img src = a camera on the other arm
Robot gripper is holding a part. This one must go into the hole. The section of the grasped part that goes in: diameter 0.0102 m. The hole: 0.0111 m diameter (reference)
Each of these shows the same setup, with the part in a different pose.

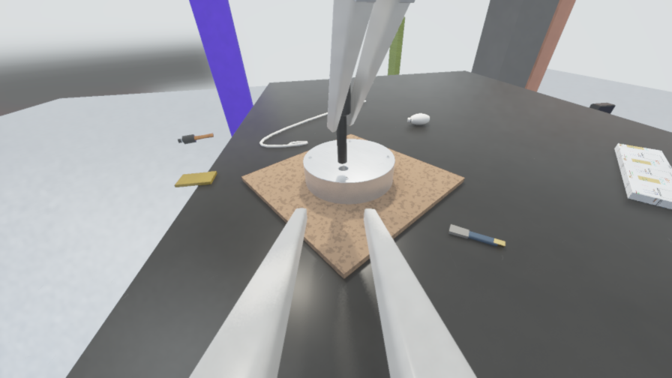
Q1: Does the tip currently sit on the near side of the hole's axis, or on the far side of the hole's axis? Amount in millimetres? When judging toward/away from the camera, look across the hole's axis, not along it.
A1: near side, 8.2 mm
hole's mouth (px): (343, 168)
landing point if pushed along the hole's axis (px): (342, 172)
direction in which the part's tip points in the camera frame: [0.04, 0.82, 0.58]

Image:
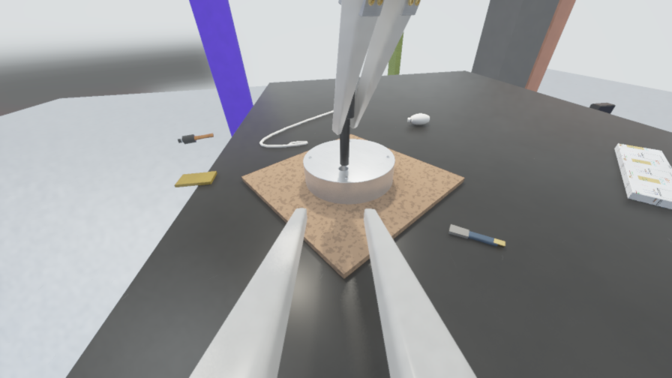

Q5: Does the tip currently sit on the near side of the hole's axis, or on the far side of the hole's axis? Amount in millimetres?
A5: near side, 1.5 mm
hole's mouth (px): (343, 168)
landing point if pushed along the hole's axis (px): (344, 168)
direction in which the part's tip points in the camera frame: [0.01, 0.85, 0.53]

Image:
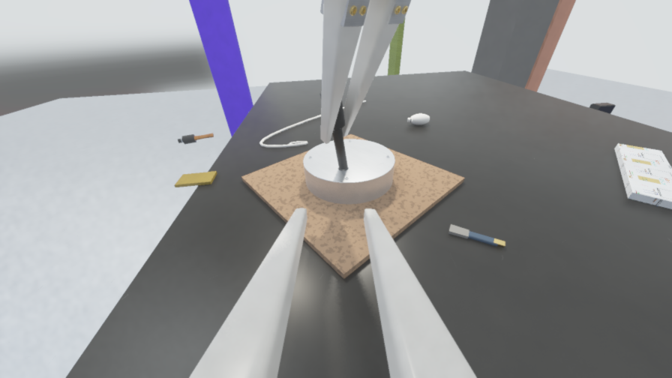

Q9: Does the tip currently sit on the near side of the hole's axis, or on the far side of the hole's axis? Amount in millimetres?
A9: far side, 0.1 mm
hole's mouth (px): (343, 168)
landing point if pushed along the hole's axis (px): (343, 168)
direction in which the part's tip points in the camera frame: [0.16, 0.71, 0.69]

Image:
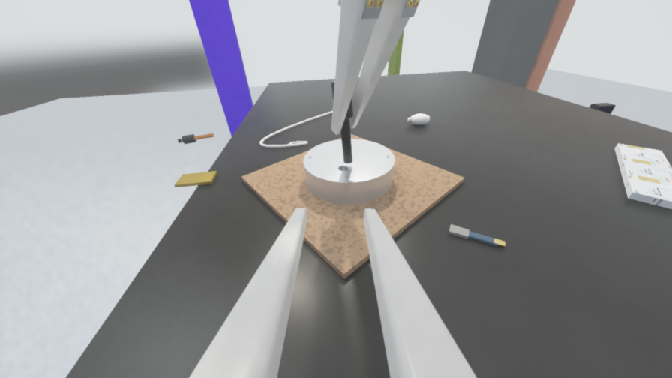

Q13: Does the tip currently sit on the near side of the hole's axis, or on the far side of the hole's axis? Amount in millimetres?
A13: far side, 4.7 mm
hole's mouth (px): (343, 168)
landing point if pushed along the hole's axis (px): (348, 166)
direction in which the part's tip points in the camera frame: [0.11, 0.81, 0.58]

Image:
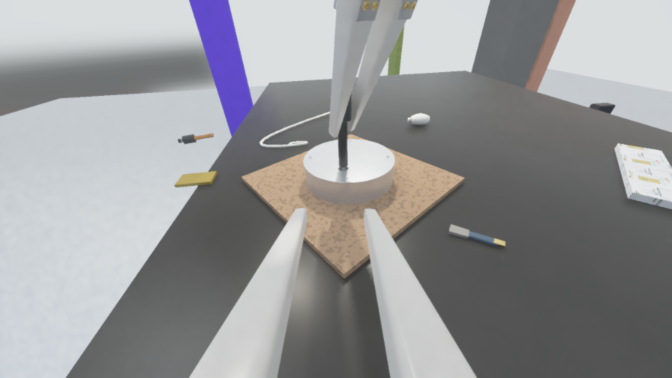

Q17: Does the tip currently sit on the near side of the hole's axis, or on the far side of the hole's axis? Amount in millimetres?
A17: 0.0 mm
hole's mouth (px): (343, 168)
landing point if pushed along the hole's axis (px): (343, 168)
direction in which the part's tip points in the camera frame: [0.04, 0.82, 0.58]

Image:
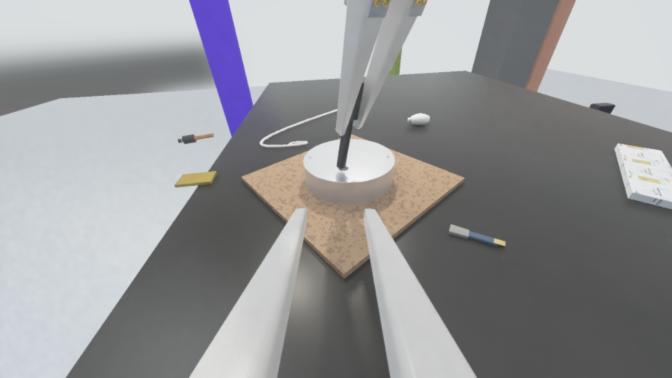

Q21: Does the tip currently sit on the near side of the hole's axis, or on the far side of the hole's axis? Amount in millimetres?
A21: near side, 7.8 mm
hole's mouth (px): (343, 168)
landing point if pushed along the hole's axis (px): (340, 171)
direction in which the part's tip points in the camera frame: [-0.14, 0.89, 0.44]

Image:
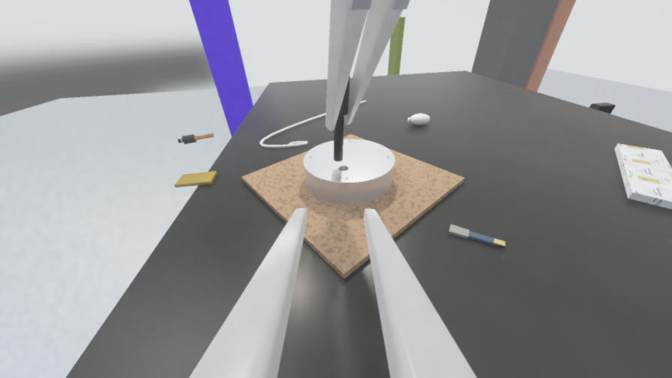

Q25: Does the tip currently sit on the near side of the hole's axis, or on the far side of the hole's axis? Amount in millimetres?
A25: far side, 2.8 mm
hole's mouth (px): (343, 168)
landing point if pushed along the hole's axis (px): (338, 167)
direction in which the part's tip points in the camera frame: [-0.01, 0.81, 0.59]

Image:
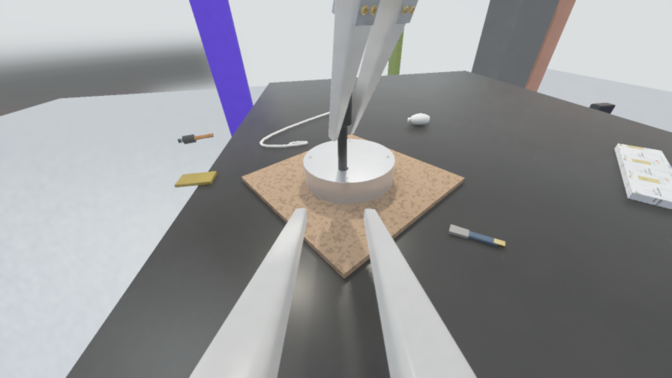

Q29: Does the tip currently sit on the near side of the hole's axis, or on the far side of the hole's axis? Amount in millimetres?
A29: near side, 1.6 mm
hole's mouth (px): (343, 168)
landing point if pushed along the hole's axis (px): (342, 169)
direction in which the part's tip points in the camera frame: [0.02, 0.80, 0.60]
